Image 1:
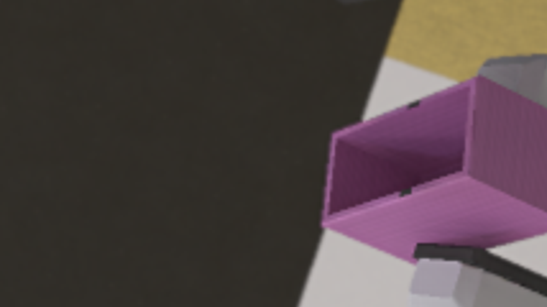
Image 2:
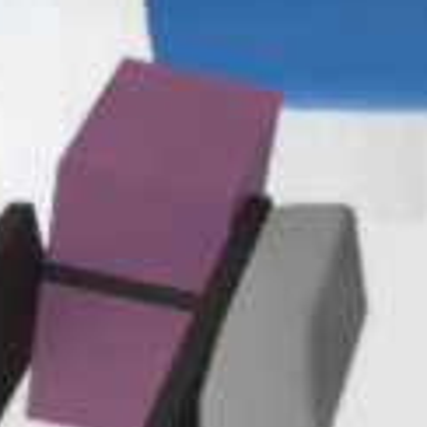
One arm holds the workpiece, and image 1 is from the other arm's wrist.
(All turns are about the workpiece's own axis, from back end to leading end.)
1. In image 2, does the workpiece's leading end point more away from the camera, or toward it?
Away

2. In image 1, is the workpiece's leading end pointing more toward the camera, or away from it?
Toward

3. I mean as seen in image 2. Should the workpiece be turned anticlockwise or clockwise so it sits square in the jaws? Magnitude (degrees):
17° anticlockwise

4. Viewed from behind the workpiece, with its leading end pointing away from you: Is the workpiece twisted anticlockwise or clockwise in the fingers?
Clockwise

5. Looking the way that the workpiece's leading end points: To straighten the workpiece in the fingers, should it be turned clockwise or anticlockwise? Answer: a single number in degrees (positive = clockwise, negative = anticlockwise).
-17

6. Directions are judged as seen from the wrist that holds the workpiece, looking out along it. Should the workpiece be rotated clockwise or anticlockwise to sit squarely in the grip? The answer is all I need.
Anticlockwise
